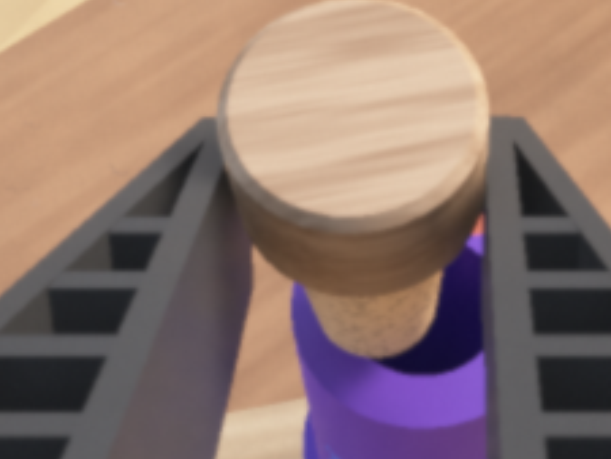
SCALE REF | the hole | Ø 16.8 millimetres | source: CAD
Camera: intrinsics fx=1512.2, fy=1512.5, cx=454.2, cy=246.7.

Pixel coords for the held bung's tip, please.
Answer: [375, 301]
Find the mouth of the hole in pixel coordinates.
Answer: [423, 303]
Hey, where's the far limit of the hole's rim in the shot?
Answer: [418, 233]
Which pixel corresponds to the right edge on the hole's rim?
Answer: [502, 298]
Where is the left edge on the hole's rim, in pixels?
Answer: [343, 307]
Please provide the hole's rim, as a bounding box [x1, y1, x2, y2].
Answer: [343, 233, 502, 376]
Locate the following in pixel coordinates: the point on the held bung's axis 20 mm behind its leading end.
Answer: [365, 216]
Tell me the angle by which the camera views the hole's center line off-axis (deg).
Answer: 26
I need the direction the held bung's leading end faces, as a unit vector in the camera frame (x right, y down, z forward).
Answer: [0.00, 0.43, 0.90]
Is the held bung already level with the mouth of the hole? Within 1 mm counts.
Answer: yes
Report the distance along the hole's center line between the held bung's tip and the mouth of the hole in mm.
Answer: 0.4 mm
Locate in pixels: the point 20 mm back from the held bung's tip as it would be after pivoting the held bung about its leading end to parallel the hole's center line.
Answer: [367, 208]
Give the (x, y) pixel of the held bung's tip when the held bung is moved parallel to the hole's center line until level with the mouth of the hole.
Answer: [375, 303]
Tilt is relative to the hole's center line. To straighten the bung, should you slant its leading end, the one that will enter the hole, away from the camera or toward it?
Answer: toward
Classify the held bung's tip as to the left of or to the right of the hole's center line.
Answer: left
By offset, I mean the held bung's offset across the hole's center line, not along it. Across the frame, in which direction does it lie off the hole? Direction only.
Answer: left
